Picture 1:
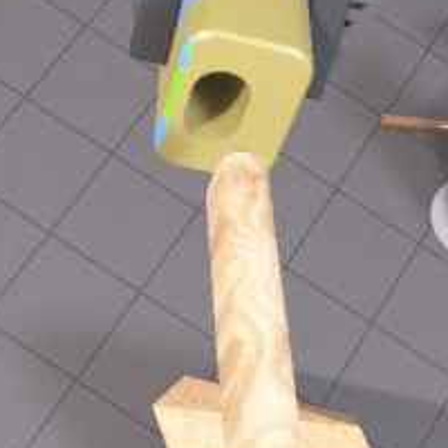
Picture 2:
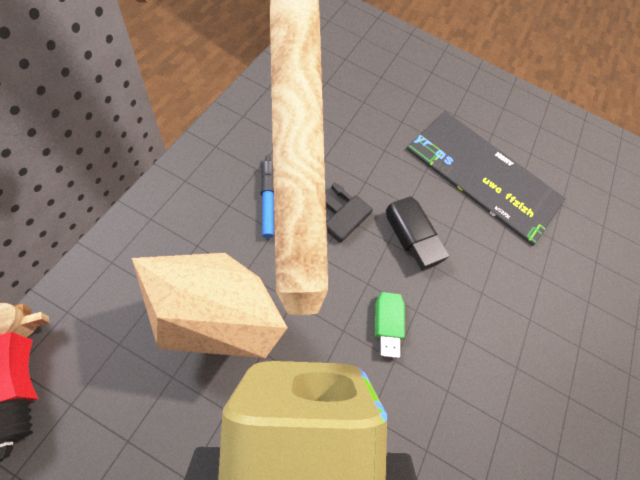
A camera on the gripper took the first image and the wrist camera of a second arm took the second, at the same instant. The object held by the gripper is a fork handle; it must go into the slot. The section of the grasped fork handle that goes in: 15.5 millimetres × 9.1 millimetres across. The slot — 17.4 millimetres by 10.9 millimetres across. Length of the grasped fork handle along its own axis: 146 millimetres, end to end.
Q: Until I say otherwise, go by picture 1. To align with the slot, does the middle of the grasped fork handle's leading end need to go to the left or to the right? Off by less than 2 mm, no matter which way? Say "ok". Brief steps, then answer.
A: Leading end at (234,167), slot at (216,107)
Gap along the axis ≈ 12.3 mm
Pushed straight in, it lands at (234,120)
Its miss has a component of 18.4 px to the right
Scale that way ≈ 5.38 px/mm
Offset = 18.4 / 5.38 = 3.4 mm
Final answer: left
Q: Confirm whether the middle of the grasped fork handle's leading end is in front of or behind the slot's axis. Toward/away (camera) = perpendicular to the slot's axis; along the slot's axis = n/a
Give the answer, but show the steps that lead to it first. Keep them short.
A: Picture 1: leading end at (234,167), slot at (216,107)
Picture 2: leading end at (303,311), slot at (323,385)
Let g be the gap along the axis, d the offset away from picture 1's camera, and s the offset to the right in picture 1
s ≈ 3.4 mm
In picture 1 it looks 10.6 mm out along the axis: 0.67 g + 0.74 d - 0.01 s = 10.6
In picture 2 it looks 12.4 mm out along the axis: 0.96 g + 0.26 d - 0.08 s = 12.4
Solving: g = 12.3 mm, d = 3.2 mm
Final answer: behind
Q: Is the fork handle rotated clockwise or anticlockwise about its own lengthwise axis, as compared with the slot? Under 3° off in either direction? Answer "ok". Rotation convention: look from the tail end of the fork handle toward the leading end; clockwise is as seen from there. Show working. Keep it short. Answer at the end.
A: Across its leading end, its midline runs from (220,164) to (249,169)
Matched to the slot, that would run from (220,164) to (249,169)
So it's rolled about 0°
Final answer: ok
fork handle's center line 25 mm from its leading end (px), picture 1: (245,275)
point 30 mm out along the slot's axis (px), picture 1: (214,228)
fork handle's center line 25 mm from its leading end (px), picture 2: (299,176)
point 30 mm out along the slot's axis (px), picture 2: (330,214)
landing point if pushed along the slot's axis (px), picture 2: (300,380)
